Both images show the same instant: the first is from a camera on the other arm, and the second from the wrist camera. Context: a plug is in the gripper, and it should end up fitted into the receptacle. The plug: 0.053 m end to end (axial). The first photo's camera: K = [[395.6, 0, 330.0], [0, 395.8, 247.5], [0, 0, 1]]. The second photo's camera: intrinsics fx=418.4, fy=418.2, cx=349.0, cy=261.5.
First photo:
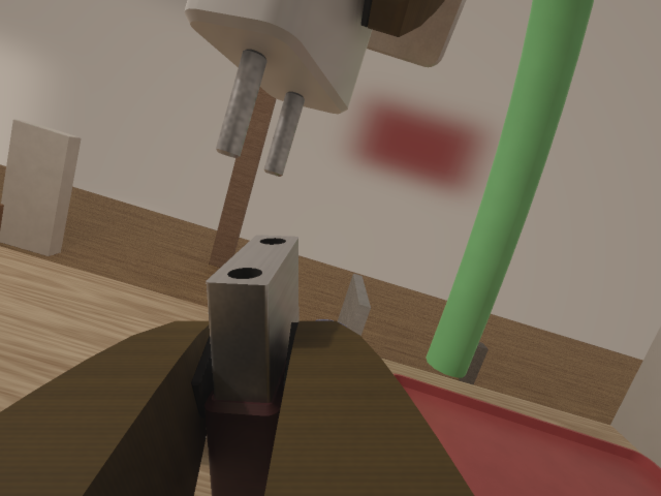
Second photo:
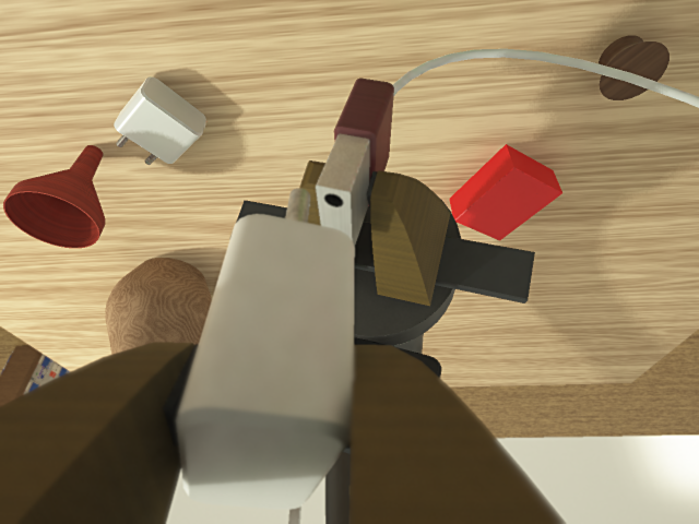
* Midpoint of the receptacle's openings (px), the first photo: (260, 255)
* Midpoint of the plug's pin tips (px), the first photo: (252, 166)
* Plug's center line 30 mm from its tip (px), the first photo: (295, 16)
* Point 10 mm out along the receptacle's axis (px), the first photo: (259, 197)
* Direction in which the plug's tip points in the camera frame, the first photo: [-0.30, 0.95, 0.09]
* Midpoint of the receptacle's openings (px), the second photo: (335, 223)
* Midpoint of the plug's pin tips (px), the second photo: (293, 226)
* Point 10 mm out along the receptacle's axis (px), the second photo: (324, 252)
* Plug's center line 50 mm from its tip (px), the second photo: (257, 454)
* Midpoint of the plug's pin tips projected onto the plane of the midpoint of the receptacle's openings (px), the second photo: (312, 182)
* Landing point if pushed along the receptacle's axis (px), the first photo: (254, 233)

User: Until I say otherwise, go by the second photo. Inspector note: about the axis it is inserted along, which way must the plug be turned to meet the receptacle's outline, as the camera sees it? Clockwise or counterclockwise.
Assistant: counterclockwise

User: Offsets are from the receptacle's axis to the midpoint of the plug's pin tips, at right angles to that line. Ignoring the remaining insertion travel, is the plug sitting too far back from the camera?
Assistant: No.

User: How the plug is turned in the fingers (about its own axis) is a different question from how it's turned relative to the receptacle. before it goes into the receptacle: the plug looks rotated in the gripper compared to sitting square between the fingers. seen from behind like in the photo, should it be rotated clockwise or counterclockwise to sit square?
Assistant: counterclockwise

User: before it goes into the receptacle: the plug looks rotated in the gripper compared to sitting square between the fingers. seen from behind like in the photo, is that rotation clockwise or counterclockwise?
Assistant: clockwise

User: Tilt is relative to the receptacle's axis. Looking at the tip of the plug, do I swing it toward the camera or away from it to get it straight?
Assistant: Toward

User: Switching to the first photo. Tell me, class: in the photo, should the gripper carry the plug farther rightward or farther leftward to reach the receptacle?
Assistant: It should carry it farther rightward.

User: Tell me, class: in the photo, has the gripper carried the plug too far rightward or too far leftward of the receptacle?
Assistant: It has carried it too far leftward.

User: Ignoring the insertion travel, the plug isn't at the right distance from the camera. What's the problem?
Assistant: It's too far from the camera.
